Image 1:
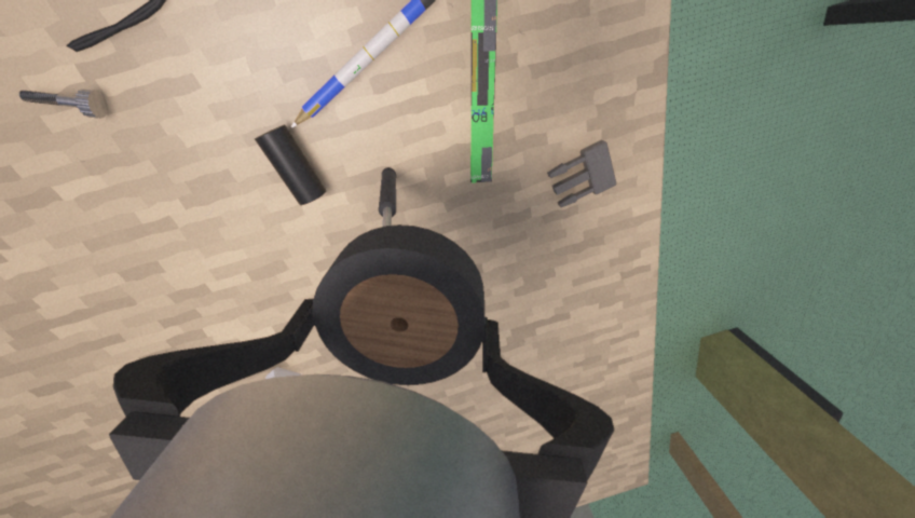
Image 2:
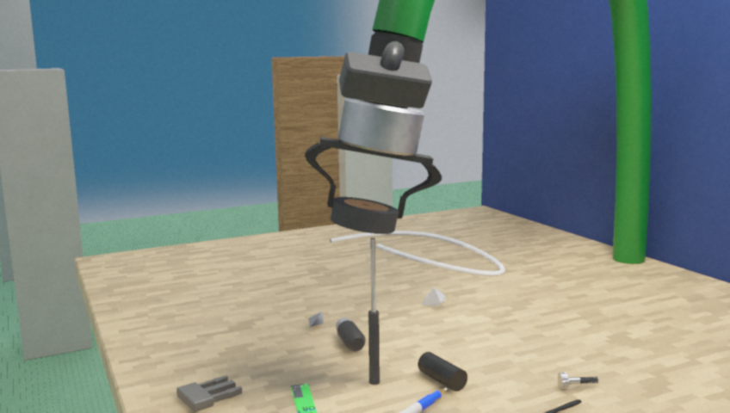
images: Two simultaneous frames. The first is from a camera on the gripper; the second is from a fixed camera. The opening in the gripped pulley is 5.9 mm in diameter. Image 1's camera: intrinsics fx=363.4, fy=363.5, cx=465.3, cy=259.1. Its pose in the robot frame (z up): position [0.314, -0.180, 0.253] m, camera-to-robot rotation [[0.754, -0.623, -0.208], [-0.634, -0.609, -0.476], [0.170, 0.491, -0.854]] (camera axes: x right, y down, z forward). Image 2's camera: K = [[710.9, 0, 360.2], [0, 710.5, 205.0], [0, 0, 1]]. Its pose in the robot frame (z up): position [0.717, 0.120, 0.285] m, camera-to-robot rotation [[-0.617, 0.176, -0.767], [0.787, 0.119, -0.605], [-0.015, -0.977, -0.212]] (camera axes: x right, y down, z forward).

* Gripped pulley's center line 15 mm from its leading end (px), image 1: (400,319)
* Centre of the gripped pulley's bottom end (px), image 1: (408,293)
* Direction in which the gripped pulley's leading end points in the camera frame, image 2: [-0.18, 0.97, 0.18]
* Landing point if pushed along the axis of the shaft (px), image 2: (362,238)
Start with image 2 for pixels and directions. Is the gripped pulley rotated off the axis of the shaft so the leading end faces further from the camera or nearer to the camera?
Nearer
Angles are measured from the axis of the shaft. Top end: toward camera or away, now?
away
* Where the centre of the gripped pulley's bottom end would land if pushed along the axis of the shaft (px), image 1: (407,276)
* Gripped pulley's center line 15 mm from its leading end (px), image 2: (365,207)
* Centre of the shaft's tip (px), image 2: (372,238)
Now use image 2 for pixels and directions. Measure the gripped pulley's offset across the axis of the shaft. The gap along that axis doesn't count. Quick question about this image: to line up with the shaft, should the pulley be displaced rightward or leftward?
It should be displaced rightward.
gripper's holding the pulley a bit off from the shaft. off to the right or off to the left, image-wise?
to the left
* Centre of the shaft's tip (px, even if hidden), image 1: (385,273)
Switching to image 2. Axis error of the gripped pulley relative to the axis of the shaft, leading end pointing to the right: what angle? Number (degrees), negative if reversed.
-11
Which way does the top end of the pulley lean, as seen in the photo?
Right
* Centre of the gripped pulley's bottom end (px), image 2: (362,225)
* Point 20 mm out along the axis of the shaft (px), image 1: (383,305)
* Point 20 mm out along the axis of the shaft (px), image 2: (372,215)
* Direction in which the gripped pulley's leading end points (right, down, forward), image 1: [0.03, -0.49, 0.87]
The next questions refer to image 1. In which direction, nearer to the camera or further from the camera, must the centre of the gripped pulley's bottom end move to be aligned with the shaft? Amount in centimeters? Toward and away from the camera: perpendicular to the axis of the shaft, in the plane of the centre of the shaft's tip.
Nearer, 0.15 cm
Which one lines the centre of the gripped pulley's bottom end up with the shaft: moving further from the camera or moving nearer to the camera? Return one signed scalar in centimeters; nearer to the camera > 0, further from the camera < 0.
+0.15
